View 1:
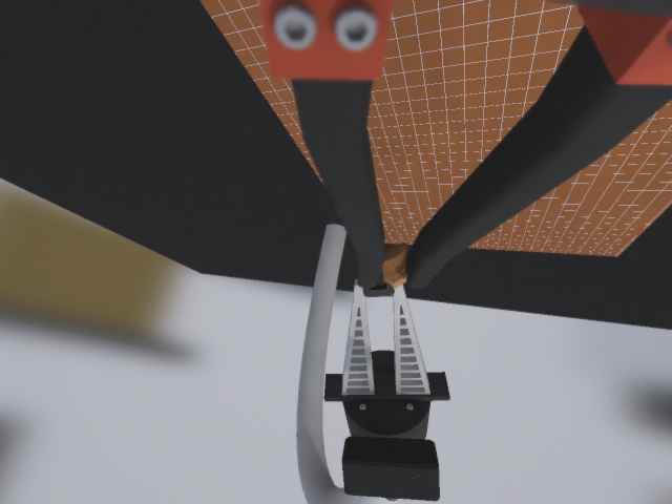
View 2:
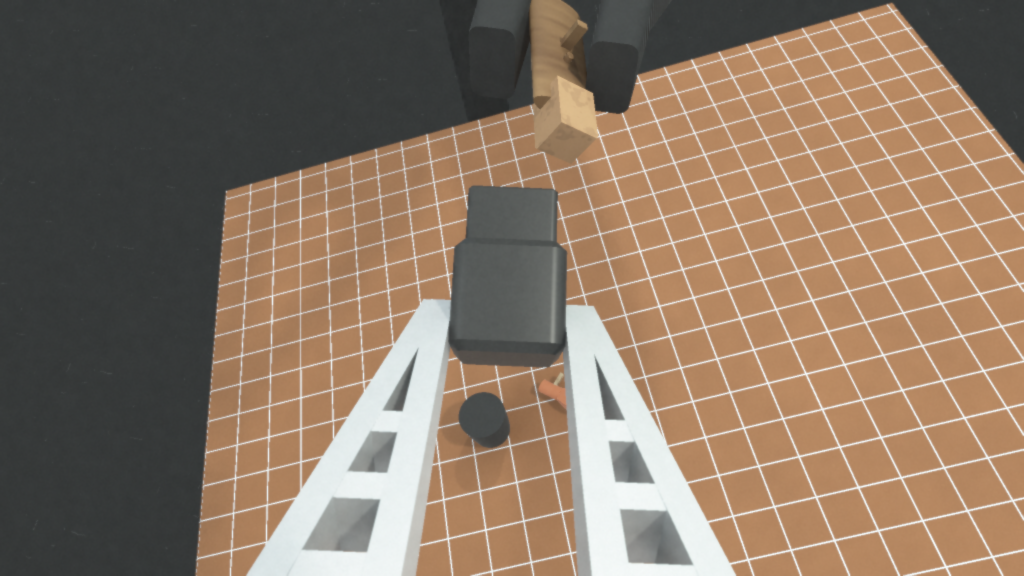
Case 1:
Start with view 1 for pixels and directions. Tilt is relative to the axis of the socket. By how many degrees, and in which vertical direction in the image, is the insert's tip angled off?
17° down
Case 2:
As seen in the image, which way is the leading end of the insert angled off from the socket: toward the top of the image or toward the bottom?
bottom
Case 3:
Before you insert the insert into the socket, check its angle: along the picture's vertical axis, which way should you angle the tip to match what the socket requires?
Up
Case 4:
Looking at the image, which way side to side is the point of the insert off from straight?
Right
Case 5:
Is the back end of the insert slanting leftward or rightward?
It slants leftward.
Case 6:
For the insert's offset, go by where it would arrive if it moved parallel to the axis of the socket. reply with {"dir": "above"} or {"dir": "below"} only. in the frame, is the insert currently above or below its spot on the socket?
{"dir": "above"}
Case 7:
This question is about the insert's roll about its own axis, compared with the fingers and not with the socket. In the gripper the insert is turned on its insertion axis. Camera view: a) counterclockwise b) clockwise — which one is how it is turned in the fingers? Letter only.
a
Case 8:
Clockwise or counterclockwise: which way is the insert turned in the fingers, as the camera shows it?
counterclockwise
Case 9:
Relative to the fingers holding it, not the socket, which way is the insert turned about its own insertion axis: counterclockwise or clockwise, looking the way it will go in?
Counterclockwise
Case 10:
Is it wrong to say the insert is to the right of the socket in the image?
No
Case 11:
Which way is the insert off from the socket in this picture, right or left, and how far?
Right, 8.0 mm
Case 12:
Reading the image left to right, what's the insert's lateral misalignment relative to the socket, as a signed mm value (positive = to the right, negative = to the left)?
+8.0 mm
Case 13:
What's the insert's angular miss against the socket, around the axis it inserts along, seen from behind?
31 degrees counterclockwise
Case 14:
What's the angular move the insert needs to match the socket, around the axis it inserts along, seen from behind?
31 degrees clockwise
